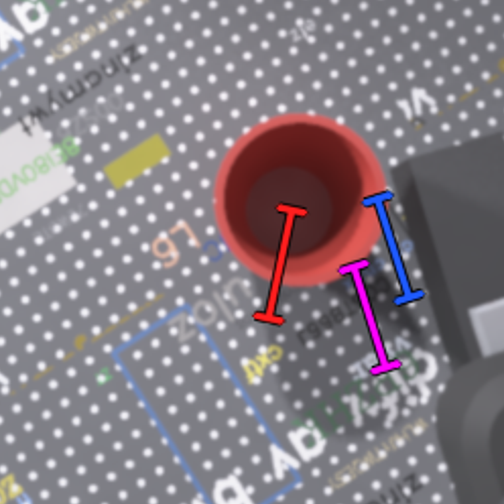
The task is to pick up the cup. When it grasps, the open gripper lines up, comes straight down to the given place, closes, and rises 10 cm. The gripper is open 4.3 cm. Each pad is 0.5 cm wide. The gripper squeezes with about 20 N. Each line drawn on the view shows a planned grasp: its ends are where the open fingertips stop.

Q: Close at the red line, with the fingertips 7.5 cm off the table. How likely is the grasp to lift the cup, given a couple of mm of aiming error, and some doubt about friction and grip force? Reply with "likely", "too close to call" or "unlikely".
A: likely
